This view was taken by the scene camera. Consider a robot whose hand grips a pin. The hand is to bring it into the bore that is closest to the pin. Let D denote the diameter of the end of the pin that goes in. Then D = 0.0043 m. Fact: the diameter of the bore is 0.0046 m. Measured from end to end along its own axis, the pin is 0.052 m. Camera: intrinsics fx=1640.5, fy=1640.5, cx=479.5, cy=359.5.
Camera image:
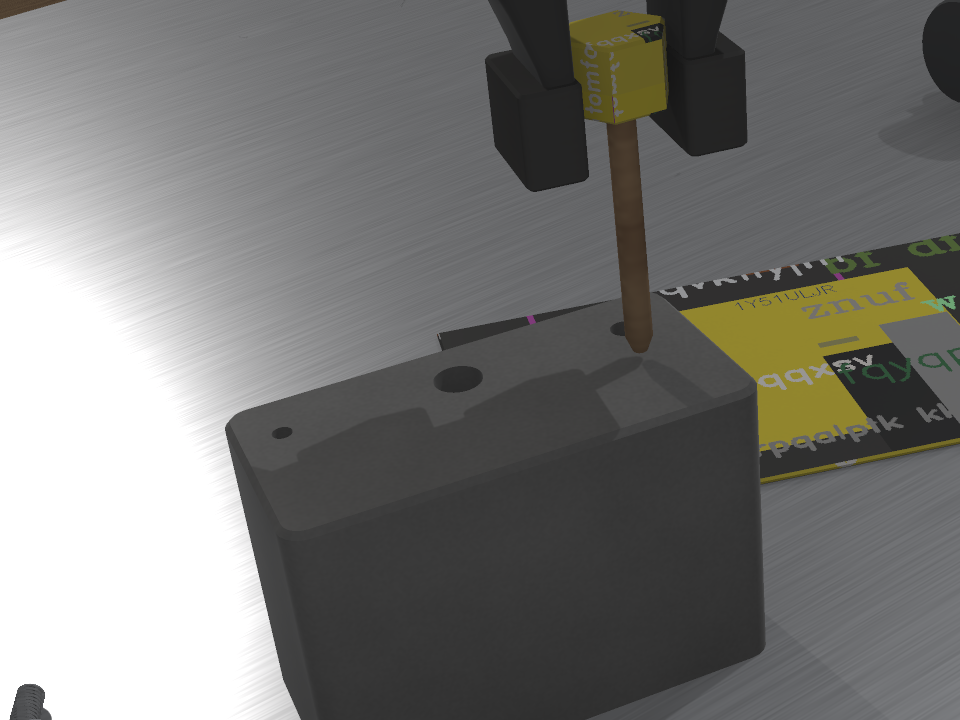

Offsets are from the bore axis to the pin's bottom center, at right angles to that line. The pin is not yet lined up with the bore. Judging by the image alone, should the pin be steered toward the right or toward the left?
Toward the left
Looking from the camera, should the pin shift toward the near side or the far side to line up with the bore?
Far side
